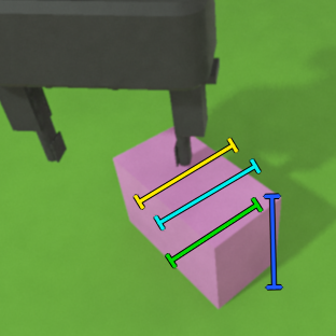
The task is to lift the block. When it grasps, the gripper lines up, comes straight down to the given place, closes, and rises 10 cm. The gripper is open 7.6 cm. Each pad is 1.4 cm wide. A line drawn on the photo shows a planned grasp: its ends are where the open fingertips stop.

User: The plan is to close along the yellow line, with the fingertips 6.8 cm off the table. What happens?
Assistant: The fingers miss it, and close on air.
